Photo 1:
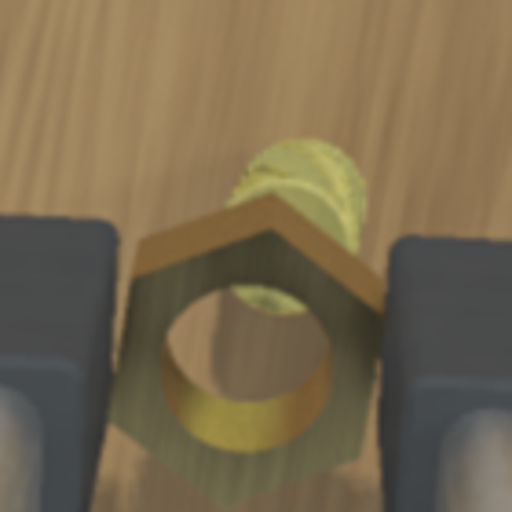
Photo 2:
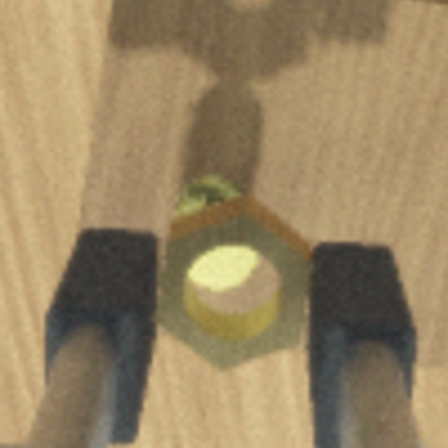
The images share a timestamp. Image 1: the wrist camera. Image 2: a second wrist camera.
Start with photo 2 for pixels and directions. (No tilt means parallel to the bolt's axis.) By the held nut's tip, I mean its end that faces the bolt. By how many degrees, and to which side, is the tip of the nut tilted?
4° to the right
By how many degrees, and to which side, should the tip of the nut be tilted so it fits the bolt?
4° to the left
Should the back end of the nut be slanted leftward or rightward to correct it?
It should be slanted rightward.
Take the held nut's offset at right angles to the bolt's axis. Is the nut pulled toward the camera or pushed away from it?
pulled
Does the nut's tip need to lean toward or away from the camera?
It needs to lean toward the camera.
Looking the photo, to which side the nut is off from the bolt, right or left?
Right
